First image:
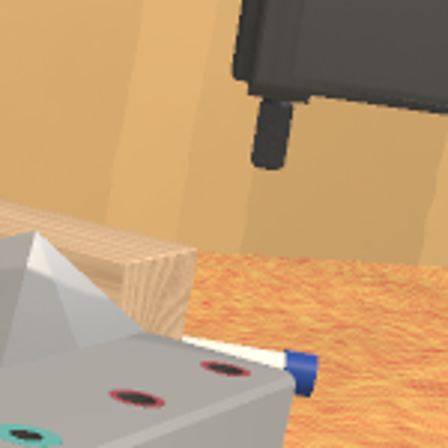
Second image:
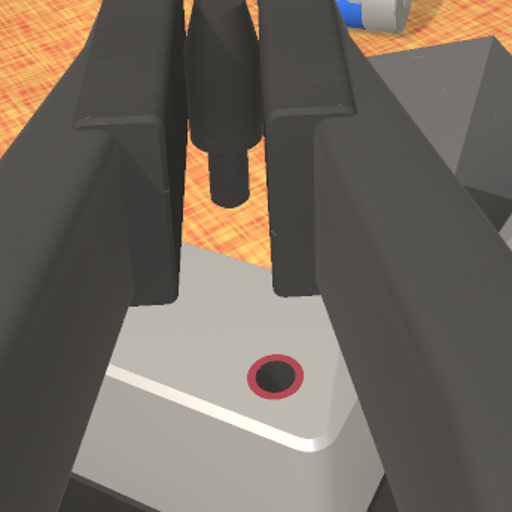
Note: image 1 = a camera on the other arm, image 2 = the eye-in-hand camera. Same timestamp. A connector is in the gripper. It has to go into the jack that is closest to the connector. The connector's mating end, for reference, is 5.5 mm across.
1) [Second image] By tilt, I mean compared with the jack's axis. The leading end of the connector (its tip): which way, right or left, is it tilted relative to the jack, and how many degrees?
Left, 2°
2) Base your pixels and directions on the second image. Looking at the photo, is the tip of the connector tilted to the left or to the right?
To the left.
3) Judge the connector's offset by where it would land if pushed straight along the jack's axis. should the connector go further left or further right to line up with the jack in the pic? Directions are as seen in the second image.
further right
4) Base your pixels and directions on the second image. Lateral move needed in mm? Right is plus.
4.4 mm
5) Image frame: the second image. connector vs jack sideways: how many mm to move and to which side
4.4 mm, right
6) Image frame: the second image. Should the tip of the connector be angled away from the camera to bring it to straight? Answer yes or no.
yes
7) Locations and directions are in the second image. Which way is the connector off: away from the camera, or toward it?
away
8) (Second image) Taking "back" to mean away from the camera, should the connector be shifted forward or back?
forward
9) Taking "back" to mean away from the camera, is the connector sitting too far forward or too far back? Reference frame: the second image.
too far back
